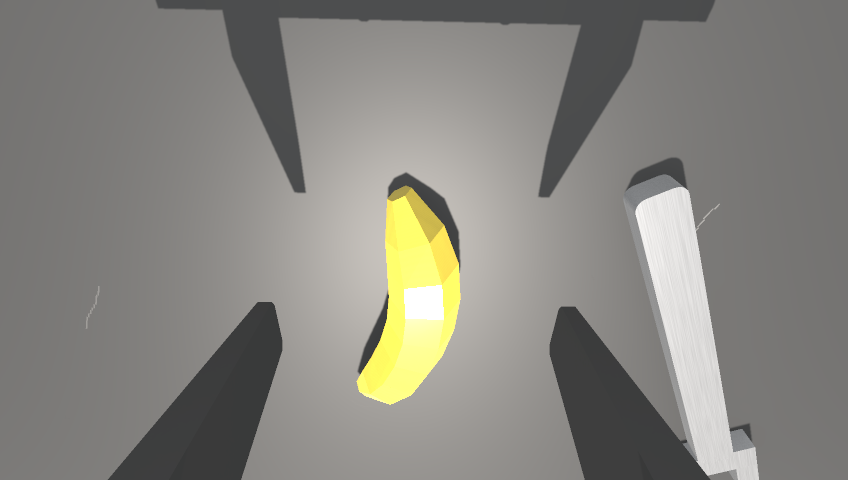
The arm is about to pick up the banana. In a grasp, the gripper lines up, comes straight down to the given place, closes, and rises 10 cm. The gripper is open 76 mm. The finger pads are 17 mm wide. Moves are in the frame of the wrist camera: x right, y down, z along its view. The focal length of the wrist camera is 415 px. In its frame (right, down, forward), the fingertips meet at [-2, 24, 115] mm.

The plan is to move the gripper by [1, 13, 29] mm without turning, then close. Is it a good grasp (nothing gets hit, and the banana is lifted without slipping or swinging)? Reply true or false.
false

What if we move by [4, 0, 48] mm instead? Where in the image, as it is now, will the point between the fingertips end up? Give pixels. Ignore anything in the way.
[430, 300]

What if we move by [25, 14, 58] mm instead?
[479, 330]

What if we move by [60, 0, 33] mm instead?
[586, 306]

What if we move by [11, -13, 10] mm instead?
[455, 277]
